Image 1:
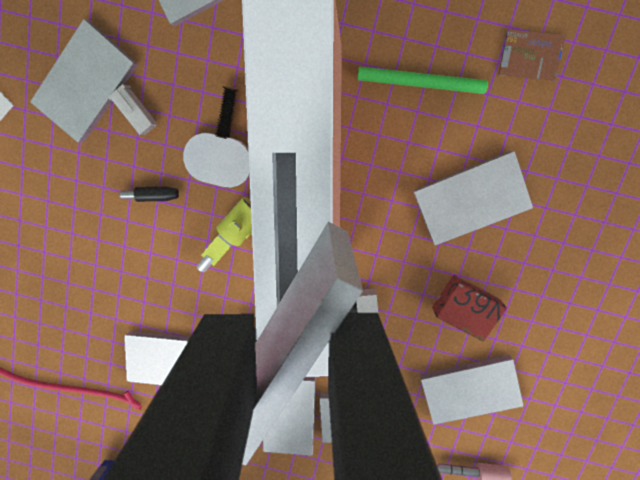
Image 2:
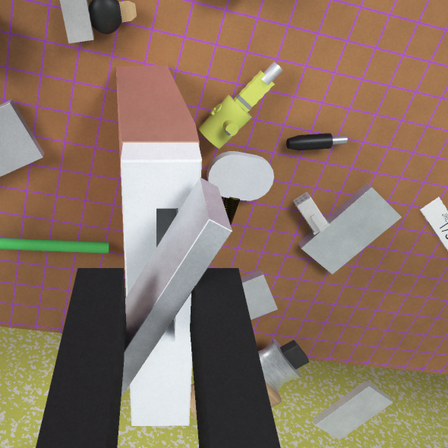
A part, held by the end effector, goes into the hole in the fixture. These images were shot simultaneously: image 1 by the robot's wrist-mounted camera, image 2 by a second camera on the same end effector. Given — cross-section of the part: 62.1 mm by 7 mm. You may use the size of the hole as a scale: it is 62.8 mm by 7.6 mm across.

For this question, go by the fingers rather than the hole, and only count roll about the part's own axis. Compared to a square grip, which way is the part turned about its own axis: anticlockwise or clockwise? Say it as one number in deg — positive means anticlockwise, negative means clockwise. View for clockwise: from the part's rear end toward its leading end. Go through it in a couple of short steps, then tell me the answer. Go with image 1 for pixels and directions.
Across its leading end, its midline runs from (281, 299) to (300, 308)
Square in the fingers, that would run from (280, 304) to (301, 303)
So it's rolled about 29° clockwise
So: -29
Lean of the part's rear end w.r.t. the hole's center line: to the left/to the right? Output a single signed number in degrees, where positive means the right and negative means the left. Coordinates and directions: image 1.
+3
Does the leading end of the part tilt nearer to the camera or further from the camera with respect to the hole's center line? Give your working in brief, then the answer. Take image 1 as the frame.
If it were straight, the part would be seen about 23° from end-on
It's seen about 31° from end-on
Its rear end leans 31 - 23 = 8° further from the camera, so its leading end points nearer to the camera
So: Nearer
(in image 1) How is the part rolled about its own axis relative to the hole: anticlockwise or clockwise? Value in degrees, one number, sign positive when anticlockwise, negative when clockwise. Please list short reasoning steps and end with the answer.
Across its leading end, its midline runs from (281, 299) to (300, 308)
Matched to the hole, that would run from (280, 304) to (301, 303)
So it's rolled about 29° clockwise
So: -29
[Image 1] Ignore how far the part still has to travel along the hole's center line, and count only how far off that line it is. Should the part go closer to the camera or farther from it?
Closer
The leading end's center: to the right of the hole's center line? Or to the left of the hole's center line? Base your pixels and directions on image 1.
Right
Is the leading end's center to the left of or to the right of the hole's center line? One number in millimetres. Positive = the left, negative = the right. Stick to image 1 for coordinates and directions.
-4.8
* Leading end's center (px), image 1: (290, 303)
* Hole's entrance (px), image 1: (286, 247)
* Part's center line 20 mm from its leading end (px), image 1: (288, 340)
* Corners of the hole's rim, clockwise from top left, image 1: (271, 152), (295, 152), (298, 332), (277, 332)
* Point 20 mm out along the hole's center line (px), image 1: (281, 265)
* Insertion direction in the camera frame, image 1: [-0.01, -0.25, 0.97]
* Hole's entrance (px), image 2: (166, 280)
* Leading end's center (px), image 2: (162, 256)
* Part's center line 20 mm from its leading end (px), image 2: (162, 285)
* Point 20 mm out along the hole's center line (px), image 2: (167, 316)
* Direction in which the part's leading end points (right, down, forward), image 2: [0.01, -0.36, 0.93]
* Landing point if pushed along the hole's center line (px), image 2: (162, 243)
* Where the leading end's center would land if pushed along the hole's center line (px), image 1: (292, 294)
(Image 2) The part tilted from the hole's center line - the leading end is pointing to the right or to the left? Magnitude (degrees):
Right, 1 deg
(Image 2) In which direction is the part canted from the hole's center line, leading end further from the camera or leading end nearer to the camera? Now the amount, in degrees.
Further, 8 deg
